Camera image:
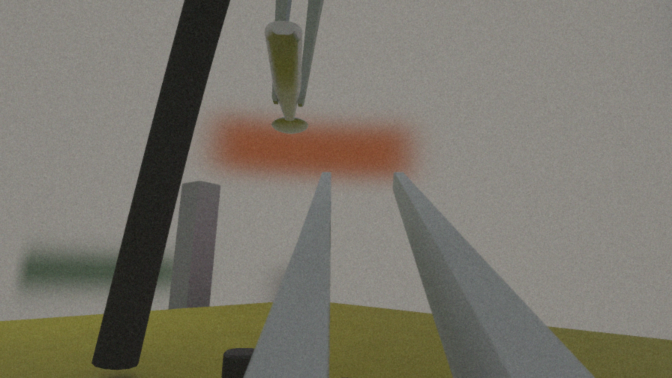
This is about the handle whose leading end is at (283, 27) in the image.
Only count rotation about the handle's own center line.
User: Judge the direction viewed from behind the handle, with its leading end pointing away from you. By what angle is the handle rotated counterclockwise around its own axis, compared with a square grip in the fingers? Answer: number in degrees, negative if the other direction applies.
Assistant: -6
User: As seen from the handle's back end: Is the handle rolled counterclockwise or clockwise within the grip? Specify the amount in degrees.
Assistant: 6° clockwise
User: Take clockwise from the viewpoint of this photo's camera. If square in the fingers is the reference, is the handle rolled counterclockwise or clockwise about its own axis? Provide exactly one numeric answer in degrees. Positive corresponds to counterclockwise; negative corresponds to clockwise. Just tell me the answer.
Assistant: 6
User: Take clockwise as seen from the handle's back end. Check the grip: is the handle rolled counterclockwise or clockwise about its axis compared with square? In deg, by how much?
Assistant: 6° clockwise
